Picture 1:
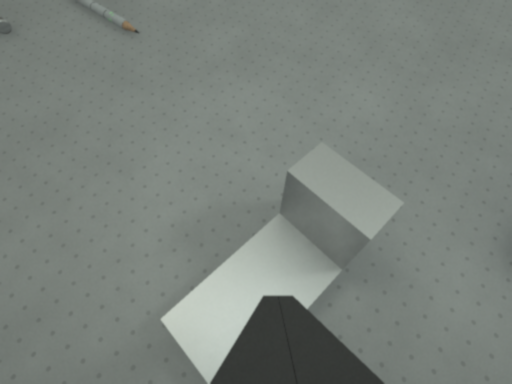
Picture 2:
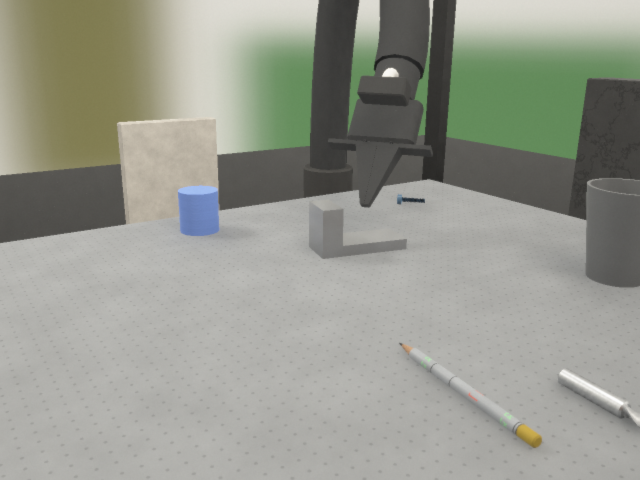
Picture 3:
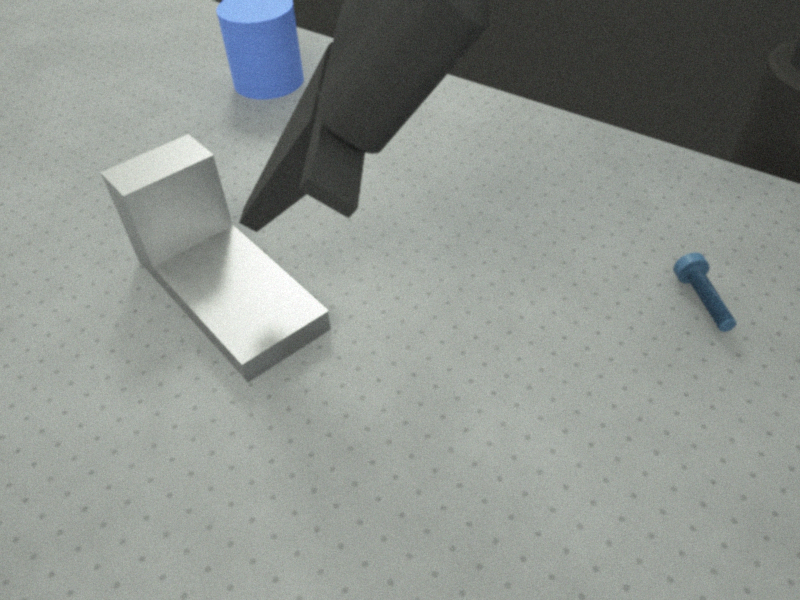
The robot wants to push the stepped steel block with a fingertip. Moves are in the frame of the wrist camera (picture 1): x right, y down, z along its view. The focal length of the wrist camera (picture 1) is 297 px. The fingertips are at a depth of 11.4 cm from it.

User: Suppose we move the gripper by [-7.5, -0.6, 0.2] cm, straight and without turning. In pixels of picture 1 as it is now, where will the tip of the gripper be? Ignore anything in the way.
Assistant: [85, 287]

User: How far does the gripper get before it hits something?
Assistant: All the way

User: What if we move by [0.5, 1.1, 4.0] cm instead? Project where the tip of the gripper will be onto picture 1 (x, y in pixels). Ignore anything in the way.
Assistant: [281, 296]

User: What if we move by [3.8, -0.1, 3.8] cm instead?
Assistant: [346, 273]

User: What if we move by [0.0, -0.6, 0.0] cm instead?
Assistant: [277, 290]

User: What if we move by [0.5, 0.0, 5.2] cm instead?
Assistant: [279, 269]

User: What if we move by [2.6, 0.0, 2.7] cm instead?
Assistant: [328, 282]

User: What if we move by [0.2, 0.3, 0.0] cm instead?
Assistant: [281, 312]
